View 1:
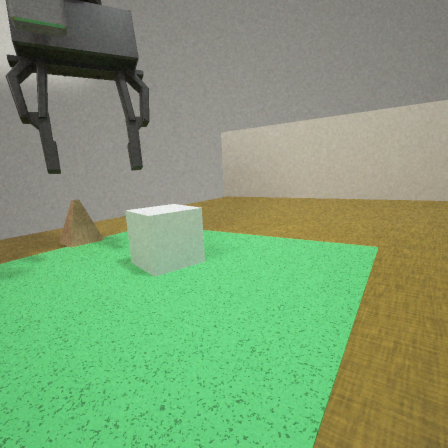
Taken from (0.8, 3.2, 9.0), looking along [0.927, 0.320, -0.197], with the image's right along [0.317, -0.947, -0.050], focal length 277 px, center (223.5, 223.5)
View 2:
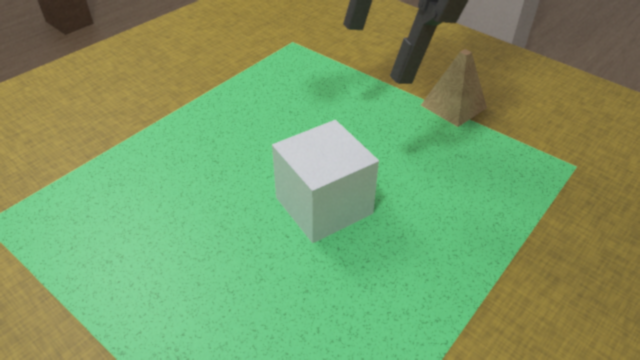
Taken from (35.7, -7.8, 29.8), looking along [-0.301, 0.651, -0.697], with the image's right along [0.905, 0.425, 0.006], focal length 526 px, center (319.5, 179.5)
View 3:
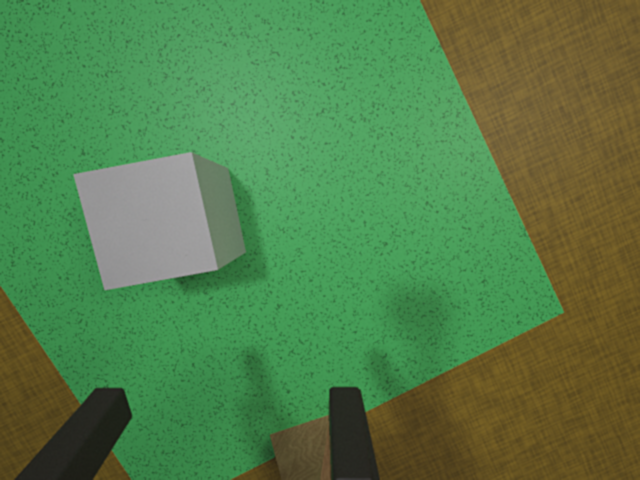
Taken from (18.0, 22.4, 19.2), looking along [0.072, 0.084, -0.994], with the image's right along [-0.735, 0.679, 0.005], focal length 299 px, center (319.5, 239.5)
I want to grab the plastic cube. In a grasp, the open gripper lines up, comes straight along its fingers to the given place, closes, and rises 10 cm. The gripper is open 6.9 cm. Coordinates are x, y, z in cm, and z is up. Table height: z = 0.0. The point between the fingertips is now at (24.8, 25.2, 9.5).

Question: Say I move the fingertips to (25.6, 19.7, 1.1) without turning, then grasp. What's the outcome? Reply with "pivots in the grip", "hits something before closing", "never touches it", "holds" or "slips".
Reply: holds

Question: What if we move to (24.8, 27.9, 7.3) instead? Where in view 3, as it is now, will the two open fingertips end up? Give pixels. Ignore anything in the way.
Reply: (207, 412) and (369, 411)

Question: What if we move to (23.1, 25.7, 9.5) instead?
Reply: (174, 378) and (375, 378)
